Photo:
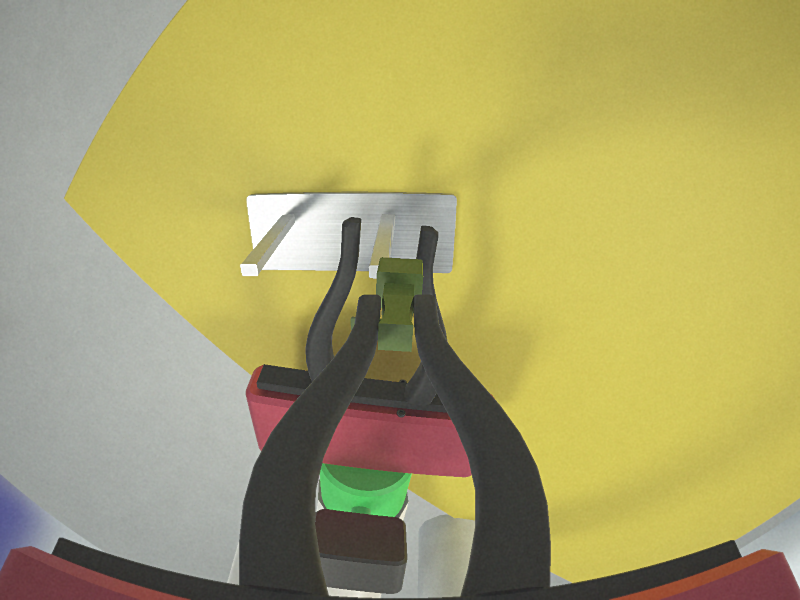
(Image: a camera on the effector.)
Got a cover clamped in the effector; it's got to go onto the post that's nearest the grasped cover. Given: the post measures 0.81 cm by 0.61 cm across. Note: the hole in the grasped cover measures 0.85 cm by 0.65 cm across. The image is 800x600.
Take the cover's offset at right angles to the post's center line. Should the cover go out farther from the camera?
Yes
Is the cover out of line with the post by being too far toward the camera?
Yes
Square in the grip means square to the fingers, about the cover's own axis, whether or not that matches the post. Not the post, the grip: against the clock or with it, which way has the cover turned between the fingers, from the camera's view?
with
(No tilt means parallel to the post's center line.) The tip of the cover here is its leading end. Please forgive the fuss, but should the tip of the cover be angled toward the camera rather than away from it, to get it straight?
Yes
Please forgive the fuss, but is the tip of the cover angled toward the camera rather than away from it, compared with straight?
No
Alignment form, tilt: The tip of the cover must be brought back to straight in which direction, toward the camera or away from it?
The tip must be brought back 3° toward the camera.
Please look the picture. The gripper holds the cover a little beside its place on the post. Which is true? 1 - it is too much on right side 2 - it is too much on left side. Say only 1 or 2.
1
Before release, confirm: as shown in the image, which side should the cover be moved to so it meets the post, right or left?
Left
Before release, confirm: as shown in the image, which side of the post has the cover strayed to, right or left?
Right
